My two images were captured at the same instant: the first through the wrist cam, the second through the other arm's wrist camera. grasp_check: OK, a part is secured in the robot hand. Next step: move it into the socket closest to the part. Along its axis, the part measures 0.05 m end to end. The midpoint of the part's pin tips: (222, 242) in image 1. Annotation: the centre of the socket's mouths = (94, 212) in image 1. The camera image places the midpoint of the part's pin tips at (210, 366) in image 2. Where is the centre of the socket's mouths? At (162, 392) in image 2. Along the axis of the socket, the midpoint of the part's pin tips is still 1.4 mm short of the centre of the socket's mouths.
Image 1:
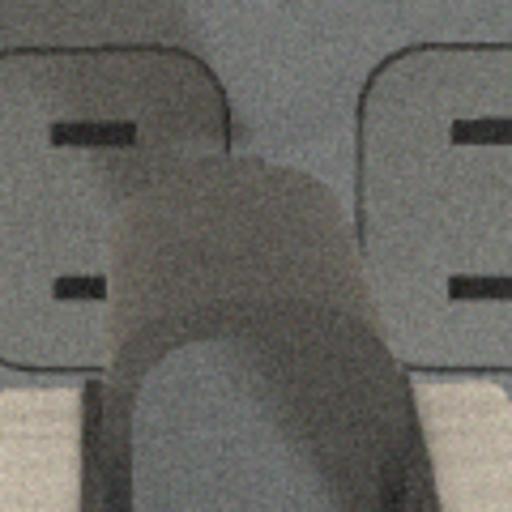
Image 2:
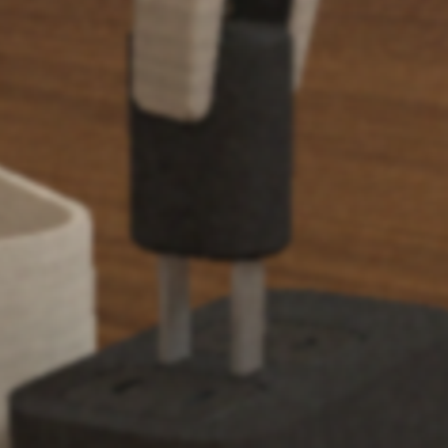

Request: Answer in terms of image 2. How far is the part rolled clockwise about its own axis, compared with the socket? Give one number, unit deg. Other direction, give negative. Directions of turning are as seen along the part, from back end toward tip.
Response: 0
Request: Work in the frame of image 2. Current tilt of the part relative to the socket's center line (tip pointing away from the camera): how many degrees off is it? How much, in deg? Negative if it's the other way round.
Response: -2
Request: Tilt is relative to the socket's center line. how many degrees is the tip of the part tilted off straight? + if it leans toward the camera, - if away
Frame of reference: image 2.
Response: +2°
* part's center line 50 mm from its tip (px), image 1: (255, 501)
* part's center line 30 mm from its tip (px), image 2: (211, 166)
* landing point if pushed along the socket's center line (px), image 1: (222, 237)
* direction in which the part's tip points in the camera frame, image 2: [-0.02, 0.97, 0.25]
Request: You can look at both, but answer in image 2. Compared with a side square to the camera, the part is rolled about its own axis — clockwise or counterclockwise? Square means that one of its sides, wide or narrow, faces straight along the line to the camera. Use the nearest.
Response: clockwise
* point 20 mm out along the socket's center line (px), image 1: (76, 291)
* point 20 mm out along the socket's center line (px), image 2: (158, 258)
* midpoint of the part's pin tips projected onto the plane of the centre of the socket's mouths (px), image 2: (210, 376)
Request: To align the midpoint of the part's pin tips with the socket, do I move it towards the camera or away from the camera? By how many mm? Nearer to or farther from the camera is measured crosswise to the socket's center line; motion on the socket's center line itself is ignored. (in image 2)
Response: towards, 7 mm
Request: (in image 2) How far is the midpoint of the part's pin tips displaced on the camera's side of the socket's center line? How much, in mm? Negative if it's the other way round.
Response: -7
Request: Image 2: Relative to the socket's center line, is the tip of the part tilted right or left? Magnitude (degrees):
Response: left, 1°
